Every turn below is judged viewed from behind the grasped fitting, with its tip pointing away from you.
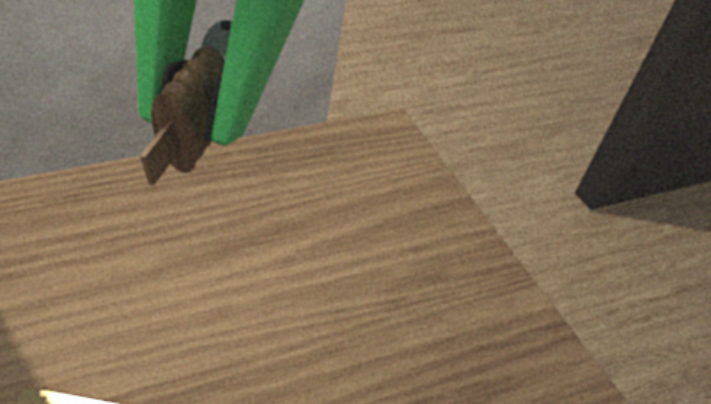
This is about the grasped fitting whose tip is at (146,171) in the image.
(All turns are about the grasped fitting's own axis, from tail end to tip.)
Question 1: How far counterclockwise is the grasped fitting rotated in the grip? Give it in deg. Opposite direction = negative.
-10.9
